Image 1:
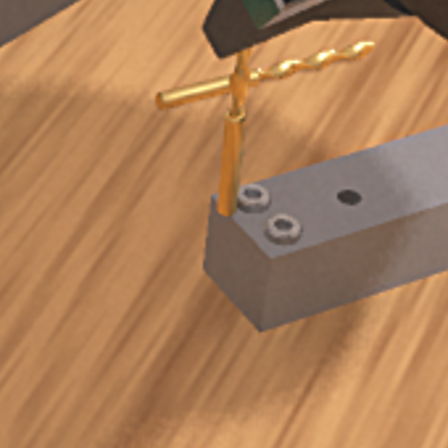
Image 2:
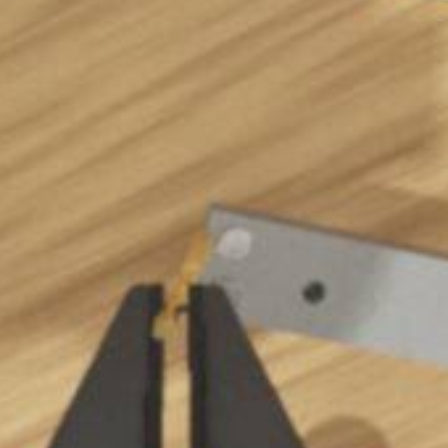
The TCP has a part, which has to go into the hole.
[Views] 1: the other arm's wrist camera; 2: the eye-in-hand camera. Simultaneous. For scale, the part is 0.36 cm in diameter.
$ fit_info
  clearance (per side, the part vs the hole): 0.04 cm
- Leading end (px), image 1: (227, 210)
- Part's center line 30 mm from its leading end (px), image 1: (239, 82)
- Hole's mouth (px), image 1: (349, 197)
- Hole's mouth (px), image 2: (314, 292)
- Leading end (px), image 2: (206, 238)
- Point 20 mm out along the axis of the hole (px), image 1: (366, 103)

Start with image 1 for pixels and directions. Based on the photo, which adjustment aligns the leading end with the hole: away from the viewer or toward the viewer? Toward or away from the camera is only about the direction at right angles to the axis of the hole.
Away

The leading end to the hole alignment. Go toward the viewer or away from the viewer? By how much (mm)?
Away, 9.2 mm

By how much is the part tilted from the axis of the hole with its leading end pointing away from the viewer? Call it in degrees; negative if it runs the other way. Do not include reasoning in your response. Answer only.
+9

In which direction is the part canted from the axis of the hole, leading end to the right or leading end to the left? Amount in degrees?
Right, 1 degree
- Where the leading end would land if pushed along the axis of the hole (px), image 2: (206, 238)
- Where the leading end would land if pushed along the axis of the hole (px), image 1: (227, 211)
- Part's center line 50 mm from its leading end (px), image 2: (167, 329)
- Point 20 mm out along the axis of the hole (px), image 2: (333, 317)
